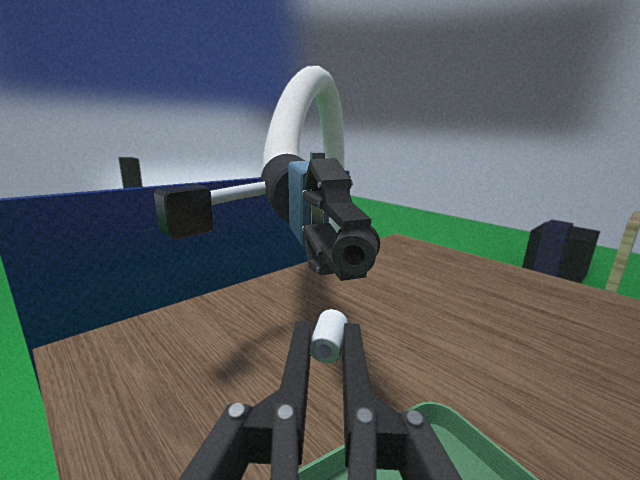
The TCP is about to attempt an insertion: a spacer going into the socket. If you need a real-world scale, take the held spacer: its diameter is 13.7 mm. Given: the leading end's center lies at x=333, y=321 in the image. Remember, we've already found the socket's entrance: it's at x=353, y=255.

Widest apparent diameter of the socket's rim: 22 px
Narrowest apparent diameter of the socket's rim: 20 px
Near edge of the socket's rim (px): x=356, y=246
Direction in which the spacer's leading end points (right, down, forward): [0.22, -0.38, 0.90]
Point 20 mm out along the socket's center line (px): x=348, y=269
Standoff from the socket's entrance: 69.4 mm
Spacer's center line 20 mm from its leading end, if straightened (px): x=324, y=350
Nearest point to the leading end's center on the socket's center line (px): x=333, y=318
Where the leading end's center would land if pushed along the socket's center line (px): x=352, y=258
